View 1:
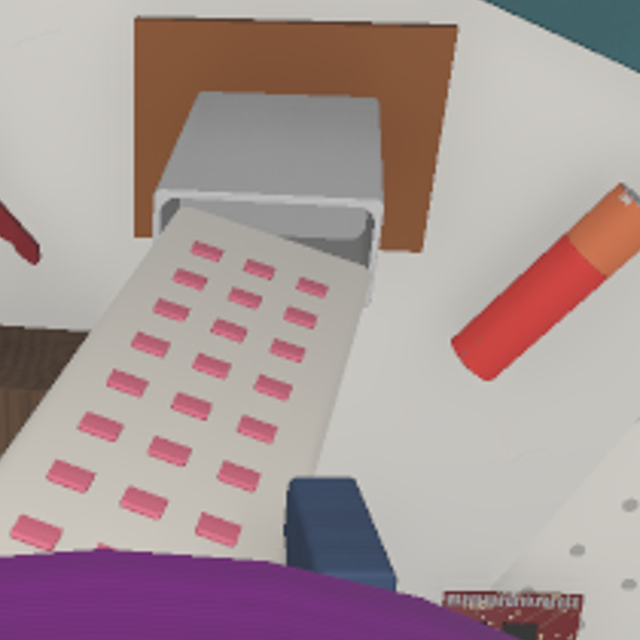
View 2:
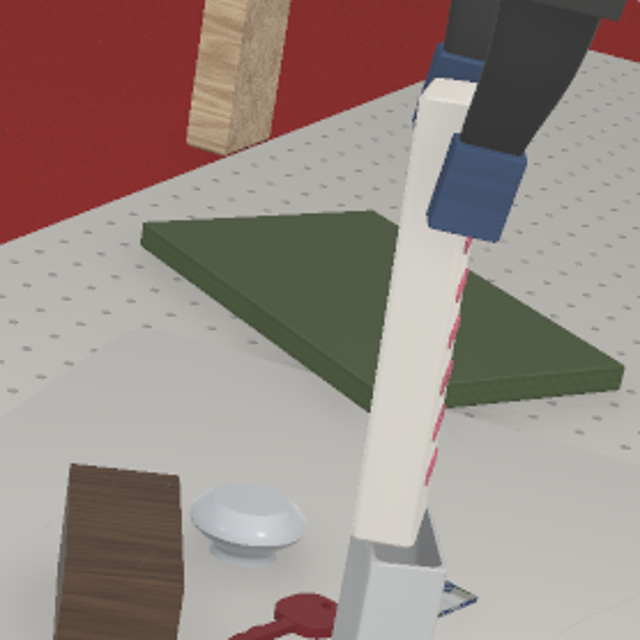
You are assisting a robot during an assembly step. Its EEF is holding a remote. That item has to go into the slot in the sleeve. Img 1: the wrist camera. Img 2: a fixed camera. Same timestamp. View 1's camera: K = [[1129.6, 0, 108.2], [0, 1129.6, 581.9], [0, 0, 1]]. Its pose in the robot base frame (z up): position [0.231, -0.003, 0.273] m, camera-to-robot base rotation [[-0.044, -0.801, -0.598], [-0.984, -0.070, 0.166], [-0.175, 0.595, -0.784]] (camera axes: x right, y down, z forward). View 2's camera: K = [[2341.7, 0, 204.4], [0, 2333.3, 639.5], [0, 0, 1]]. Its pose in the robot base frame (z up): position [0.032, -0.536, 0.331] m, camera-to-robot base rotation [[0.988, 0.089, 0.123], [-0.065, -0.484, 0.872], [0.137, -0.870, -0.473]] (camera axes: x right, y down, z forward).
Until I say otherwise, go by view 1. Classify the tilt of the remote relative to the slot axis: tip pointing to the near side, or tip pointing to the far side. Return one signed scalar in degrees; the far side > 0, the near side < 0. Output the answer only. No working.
-1.2
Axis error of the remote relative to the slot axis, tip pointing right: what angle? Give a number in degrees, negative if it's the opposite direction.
6.6
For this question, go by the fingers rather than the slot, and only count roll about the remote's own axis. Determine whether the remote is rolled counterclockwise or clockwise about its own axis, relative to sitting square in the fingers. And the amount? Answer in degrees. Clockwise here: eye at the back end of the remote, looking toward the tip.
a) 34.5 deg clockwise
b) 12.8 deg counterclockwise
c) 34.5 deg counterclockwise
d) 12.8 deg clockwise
d
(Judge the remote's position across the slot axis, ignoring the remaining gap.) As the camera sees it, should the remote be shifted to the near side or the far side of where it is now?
the near side
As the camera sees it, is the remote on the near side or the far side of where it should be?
the far side
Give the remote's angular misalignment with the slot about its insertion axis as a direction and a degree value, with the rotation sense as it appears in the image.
clockwise 13.5 deg
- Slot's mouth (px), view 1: (263, 250)
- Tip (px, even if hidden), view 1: (263, 276)
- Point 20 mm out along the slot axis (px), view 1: (255, 294)
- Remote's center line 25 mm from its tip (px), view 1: (235, 334)
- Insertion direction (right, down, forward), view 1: [0.17, -0.60, 0.78]
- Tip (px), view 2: (389, 523)
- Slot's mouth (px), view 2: (401, 532)
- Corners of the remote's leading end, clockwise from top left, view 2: (369, 498), (423, 508), (409, 548), (352, 538)
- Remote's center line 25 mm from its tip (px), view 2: (403, 431)
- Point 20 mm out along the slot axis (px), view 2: (415, 462)
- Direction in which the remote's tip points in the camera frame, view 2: [-0.12, 0.92, 0.37]
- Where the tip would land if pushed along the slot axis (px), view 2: (387, 531)
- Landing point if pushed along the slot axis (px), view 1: (263, 271)
